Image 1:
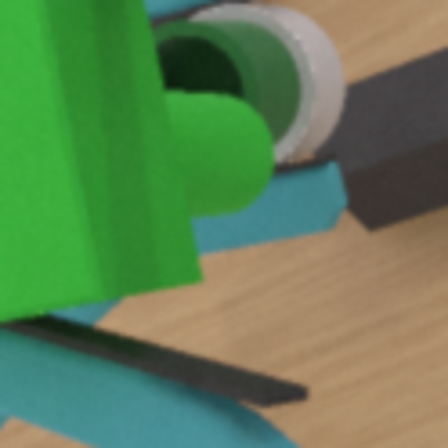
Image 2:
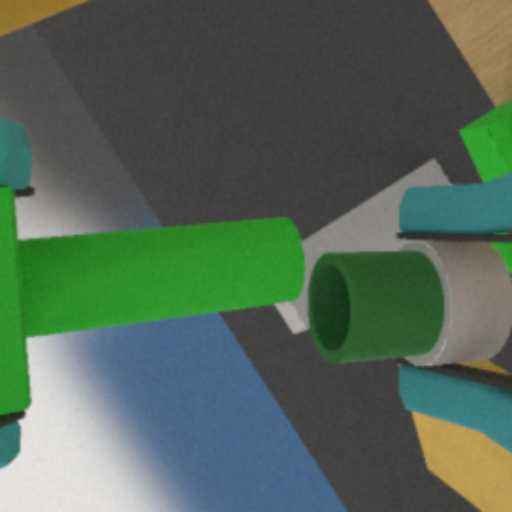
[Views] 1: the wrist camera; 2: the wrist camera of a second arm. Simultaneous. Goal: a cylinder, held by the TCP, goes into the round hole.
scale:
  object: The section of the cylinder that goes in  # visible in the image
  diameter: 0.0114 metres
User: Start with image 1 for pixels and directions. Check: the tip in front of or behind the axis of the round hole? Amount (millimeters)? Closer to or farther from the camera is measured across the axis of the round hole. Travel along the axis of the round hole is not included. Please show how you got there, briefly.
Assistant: Image 1: tip at (217, 155), round hole at (186, 95)
Image 2: tip at (286, 259), round hole at (330, 307)
Let g be the gap along the axis, d the offset away from image 1's camera, and s the offset downward in image 1
s ≈ 6.2 mm
In image 1 it looks -2.1 mm out along the axis: 0.37 g + 0.93 d - 0.05 s = -2.1
In image 2 it looks 5.5 mm out along the axis: 0.9 g - 0.43 d - 0.08 s = 5.5
Solving: g = 4.8 mm, d = -3.8 mm
Answer: 3.8 mm in front
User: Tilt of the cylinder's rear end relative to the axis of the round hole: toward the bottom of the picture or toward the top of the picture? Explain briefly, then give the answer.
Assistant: Tip at (217, 155)
30 mm back along its center line: (69, 158)
If it were straight, that would be at (82, 185)
The difference has a component of 28.7 px toward the top of the picture
At about 12.73 px/mm, that's 28.7 / 12.73 = 2.3 mm
Its rear end leans asin(2.3 / 30) = 4° that way, so its tip points toward the bottom of the picture
Answer: up
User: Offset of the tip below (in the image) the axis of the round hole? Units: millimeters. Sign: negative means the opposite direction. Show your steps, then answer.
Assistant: Tip at (217, 155), round hole at (186, 95)
Gap along the axis ≈ 4.8 mm
Pushed straight in, it lands at (234, 151)
Its miss has a component of 63.6 px toward the bottom of the picture
Scale that way ≈ 10.26 px/mm
Offset = 63.6 / 10.26 = 6.2 mm
Answer: 6.2
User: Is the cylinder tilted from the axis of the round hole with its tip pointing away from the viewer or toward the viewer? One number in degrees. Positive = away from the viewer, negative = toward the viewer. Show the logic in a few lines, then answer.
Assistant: Tip at (217, 155)
30 mm back along its center line: (69, 158)
If it were straight, that would be at (82, 185)
The difference has a component of 9.2 px away from the viewer
At about 11.36 px/mm, that's 9.2 / 11.36 = 0.8 mm
Its rear end leans asin(0.8 / 30) = 2° that way, so its tip points toward the viewer
Answer: -2
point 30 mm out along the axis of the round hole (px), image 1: (52, 112)
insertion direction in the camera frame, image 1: [0.49, 0.02, 0.87]
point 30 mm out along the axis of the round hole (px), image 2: (97, 320)
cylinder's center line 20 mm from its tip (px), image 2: (137, 276)
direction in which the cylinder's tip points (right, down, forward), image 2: [0.86, -0.08, 0.51]
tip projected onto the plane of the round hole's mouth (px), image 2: (319, 258)
